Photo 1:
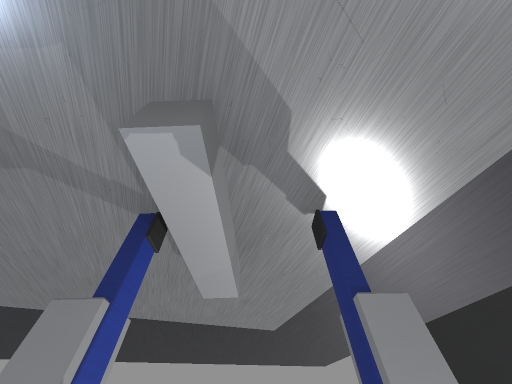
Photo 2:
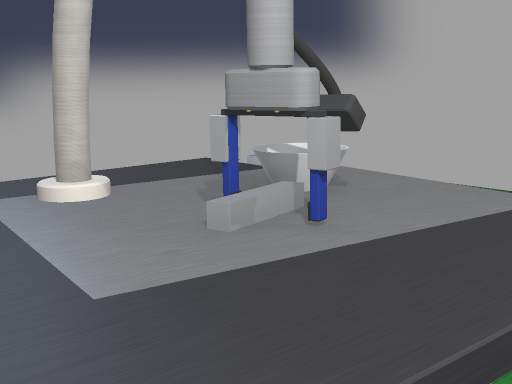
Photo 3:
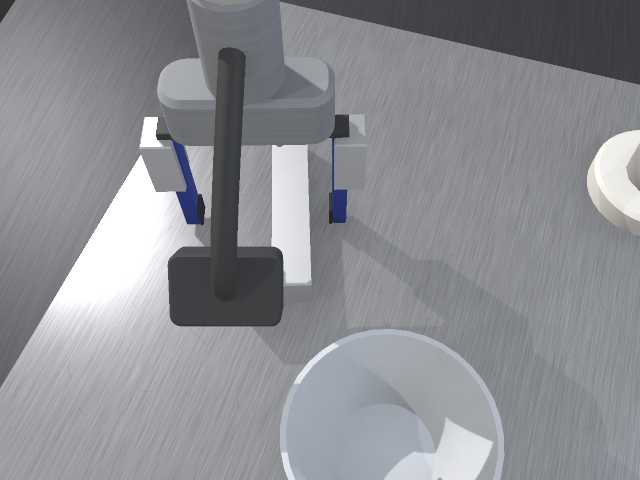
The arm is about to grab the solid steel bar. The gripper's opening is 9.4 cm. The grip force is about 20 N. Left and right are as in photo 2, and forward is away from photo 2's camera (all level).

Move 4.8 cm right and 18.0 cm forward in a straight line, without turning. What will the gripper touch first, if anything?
The bowl
